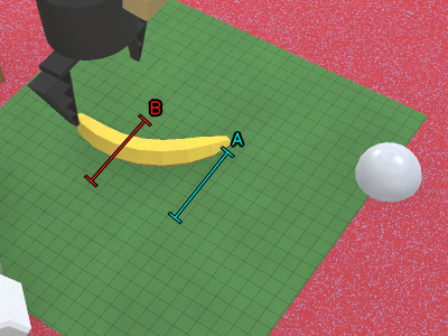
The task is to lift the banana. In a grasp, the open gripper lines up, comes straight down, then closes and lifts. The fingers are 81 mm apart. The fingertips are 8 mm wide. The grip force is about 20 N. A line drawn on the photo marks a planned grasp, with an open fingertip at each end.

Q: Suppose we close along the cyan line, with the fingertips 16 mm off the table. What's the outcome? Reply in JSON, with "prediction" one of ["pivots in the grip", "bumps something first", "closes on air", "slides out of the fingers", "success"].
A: {"prediction": "closes on air"}
